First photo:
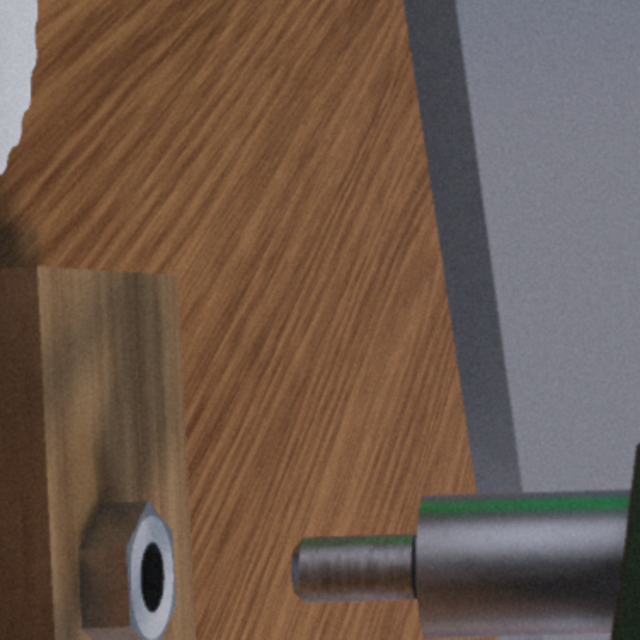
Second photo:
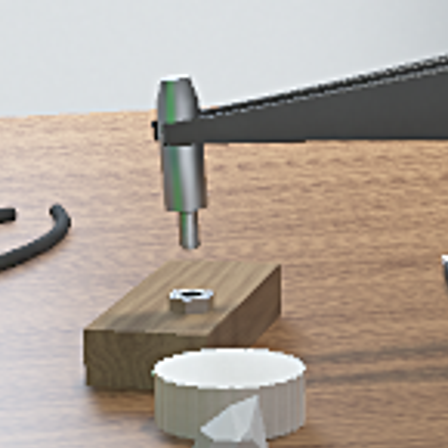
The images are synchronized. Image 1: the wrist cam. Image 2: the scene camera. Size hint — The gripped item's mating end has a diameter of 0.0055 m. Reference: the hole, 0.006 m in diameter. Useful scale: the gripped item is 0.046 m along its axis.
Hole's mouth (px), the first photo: [152, 577]
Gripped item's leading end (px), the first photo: [295, 569]
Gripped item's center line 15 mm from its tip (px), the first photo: [472, 564]
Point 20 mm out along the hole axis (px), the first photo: [382, 565]
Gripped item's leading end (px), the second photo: [190, 248]
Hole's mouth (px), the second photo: [191, 294]
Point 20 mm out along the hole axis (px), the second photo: [189, 221]
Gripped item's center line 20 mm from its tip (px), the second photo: [183, 175]
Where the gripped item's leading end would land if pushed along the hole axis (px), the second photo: [191, 294]
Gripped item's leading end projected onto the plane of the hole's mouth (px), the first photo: [152, 577]
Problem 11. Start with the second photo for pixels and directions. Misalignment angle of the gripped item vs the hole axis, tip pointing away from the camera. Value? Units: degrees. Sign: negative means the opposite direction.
-3
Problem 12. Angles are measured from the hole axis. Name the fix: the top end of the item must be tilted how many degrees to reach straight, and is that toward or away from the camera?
3 degrees toward the camera
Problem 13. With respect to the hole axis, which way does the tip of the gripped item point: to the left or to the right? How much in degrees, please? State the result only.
Right, 4°
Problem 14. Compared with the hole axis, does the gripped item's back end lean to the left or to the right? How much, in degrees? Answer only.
Left, 4°
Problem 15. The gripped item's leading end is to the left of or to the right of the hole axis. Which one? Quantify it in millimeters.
0 mm
